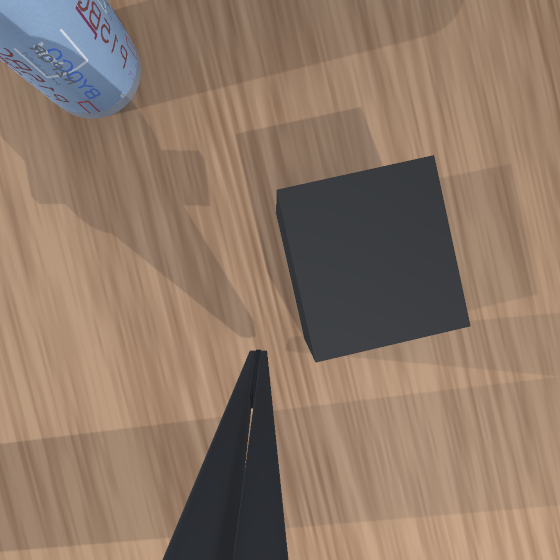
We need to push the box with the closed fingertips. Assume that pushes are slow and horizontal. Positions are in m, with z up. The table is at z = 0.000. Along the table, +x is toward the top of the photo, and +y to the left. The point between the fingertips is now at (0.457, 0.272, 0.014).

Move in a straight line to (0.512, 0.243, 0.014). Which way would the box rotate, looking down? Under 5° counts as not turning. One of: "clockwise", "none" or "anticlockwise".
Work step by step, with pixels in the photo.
The push goes from (258, 355) to (304, 268).
In the photo, it goes mostly up.
The center of mass is at (359, 261). Projected to the push's height, it's at (354, 262).
The push's line passes left of the center of mass.
Pushing up, left of the center of mass, turns it clockwise.
Answer: clockwise
